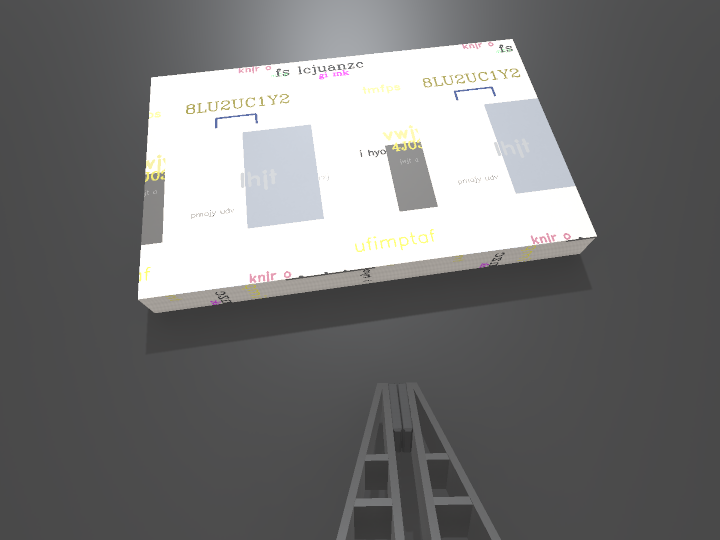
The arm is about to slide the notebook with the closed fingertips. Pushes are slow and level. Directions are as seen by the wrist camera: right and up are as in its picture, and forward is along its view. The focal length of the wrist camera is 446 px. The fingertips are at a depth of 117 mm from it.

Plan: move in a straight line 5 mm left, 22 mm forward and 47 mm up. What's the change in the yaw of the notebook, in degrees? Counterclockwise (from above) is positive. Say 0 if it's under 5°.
0
